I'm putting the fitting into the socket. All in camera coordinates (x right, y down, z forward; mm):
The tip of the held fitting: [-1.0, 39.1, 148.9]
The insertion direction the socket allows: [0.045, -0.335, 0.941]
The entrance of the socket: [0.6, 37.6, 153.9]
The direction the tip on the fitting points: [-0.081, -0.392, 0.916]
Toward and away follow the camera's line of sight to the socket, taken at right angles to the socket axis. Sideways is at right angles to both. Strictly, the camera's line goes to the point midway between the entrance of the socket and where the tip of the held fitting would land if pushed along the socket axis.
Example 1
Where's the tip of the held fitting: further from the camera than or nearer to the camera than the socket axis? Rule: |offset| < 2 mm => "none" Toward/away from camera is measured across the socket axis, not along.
none
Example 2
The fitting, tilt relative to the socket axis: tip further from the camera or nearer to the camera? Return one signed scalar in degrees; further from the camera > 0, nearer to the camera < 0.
-3
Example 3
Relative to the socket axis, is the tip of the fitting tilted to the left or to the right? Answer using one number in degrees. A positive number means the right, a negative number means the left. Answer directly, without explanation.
-7
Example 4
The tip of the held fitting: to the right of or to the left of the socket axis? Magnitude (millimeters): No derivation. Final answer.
1.4 mm left
